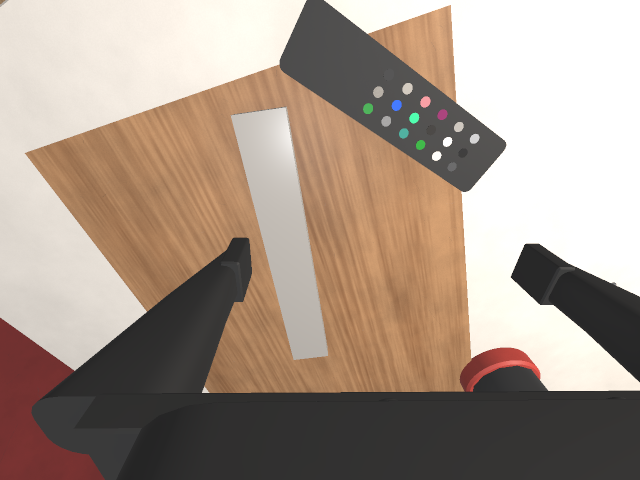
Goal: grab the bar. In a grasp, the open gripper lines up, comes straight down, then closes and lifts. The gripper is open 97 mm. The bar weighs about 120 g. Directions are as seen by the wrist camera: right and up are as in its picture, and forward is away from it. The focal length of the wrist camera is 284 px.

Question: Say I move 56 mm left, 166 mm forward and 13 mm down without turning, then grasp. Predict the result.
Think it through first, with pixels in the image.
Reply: Open fingertips: [234, 260] and [337, 262]
Their height above the table: 7 mm
Way in: clear.
The fingers overlap it by 6 mm from their tips.
Width at the pads: 42 mm
Once gripped, the pads press on it about 10° from head-on.
Weight: about 120 g
Center of mass: [290, 259], 2 mm horizontally from the middle of where it's gripped
The pads can hold that.
Answer: It's held firmly, and lifts cleanly.
